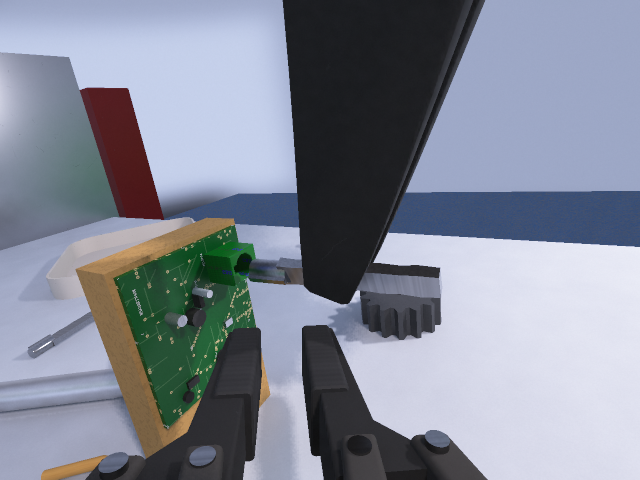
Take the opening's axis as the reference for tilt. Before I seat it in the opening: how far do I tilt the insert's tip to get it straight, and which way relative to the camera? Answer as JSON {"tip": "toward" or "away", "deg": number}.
{"tip": "away", "deg": 4}
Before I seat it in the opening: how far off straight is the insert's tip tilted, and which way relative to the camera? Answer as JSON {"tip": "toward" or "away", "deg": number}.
{"tip": "toward", "deg": 4}
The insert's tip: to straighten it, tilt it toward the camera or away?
Away, by 4°.
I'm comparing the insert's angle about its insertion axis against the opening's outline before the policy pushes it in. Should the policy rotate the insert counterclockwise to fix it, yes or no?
No.
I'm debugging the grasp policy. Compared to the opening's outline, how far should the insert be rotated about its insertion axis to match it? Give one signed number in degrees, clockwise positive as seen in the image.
25°
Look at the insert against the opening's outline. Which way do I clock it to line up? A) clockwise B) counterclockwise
A
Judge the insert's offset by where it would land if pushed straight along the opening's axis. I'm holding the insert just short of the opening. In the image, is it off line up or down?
down
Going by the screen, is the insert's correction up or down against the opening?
The correction is up on the screen.
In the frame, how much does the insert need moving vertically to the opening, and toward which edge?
1.2 mm, toward the top edge
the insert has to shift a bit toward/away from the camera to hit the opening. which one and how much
away, 2.2 mm
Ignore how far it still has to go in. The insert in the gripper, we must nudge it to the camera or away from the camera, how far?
Away from the camera, 2.2 mm.
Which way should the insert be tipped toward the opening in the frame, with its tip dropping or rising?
rising
